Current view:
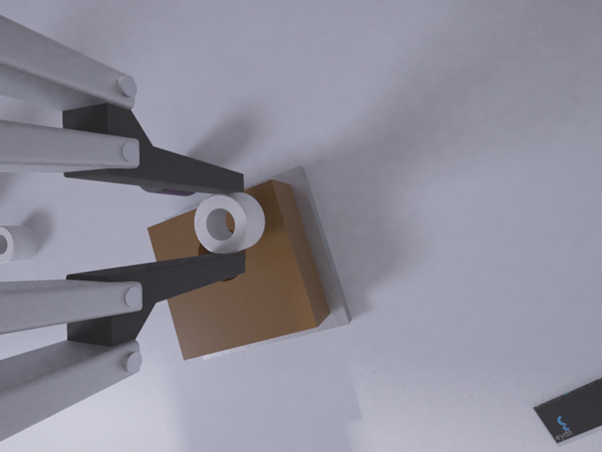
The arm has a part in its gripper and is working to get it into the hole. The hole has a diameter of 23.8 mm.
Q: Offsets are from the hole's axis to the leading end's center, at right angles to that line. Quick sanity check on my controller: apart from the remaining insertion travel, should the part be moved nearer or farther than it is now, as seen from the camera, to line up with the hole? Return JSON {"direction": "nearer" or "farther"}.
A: {"direction": "farther"}
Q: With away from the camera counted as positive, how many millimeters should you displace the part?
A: 14.1 mm
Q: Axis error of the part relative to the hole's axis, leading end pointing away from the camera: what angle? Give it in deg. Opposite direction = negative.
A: -1
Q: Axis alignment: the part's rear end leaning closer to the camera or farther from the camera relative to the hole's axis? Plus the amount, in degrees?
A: 1° farther
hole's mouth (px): (221, 254)
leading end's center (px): (238, 220)
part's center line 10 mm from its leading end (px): (226, 223)
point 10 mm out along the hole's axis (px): (209, 256)
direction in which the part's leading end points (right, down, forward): [0.30, -0.11, 0.95]
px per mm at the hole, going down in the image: 2.3
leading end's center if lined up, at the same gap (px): (211, 256)
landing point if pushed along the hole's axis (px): (247, 220)
